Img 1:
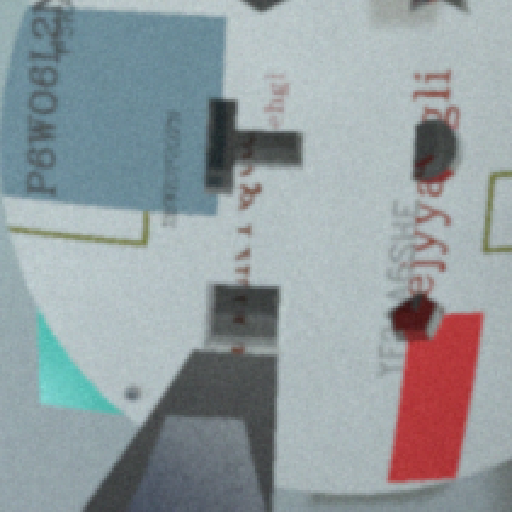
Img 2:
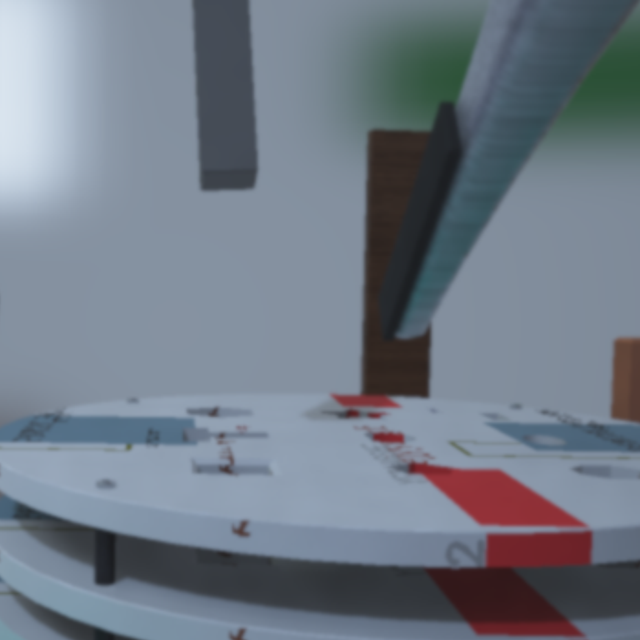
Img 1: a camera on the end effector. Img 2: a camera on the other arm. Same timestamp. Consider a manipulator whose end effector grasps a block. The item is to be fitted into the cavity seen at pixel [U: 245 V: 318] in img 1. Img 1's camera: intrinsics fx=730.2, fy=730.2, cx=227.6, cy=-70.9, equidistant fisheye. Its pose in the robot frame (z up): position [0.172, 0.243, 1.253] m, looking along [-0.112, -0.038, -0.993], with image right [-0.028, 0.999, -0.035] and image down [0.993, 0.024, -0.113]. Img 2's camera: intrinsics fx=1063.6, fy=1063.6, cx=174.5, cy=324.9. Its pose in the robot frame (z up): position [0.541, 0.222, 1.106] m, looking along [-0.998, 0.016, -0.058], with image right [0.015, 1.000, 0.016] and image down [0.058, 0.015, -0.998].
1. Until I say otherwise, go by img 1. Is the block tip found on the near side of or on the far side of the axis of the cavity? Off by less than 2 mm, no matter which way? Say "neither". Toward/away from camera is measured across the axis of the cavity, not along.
near side
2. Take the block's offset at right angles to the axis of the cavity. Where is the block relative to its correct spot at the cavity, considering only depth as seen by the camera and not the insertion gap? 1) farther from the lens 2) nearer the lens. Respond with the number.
2
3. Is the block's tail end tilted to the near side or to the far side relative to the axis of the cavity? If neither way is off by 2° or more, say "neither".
near side
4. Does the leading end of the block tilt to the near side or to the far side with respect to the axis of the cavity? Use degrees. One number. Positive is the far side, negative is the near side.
15
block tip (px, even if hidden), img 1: (233, 390)
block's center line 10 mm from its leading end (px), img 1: (229, 404)
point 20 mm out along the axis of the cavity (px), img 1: (244, 347)
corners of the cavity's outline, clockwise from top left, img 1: (212, 285), (282, 288), (277, 348), (209, 345)
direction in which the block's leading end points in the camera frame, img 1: [0.07, 0.37, 0.93]
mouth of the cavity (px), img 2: (235, 465)
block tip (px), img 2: (228, 182)
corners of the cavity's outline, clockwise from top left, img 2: (197, 458), (269, 459), (275, 473), (198, 472)
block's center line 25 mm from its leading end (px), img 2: (224, 98)
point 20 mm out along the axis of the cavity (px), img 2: (236, 391)
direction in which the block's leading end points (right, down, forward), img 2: [0.04, 0.98, -0.21]
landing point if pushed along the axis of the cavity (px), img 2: (223, 453)
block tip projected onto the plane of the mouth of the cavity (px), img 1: (240, 260)
